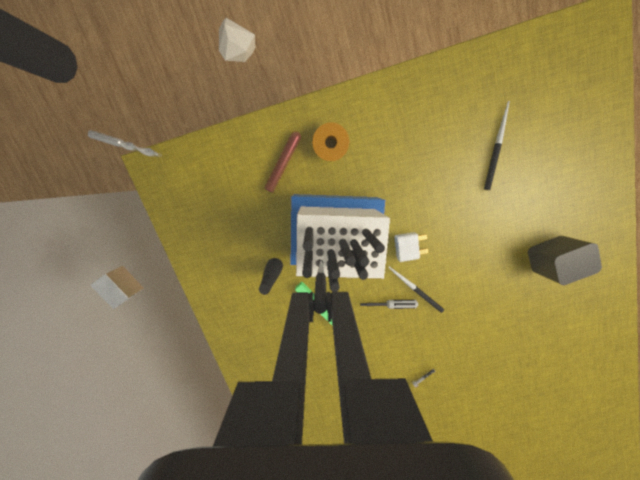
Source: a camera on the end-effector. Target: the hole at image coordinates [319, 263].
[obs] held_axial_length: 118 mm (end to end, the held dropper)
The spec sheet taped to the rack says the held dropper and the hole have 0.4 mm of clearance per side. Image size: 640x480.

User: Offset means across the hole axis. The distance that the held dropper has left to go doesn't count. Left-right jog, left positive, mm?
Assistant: 1.7 mm

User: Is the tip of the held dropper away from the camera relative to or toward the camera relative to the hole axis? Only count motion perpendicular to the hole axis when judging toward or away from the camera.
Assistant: Toward

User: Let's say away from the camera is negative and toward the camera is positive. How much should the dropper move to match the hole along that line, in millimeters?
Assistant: -4.3 mm

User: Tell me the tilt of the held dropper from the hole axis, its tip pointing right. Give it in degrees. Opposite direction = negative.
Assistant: 1

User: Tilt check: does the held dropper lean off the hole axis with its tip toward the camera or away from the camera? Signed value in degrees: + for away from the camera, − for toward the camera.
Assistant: 5
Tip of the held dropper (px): [321, 261]
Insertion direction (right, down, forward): [-0.02, -0.24, 0.97]
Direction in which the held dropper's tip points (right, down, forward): [0.01, -0.16, 0.99]

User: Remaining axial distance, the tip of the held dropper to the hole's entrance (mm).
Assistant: Unclear at this size: about 1 to 32 mm. A closer look would settle it.
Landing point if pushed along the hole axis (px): [320, 259]
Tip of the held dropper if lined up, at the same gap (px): [319, 265]
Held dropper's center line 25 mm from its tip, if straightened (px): [321, 269]
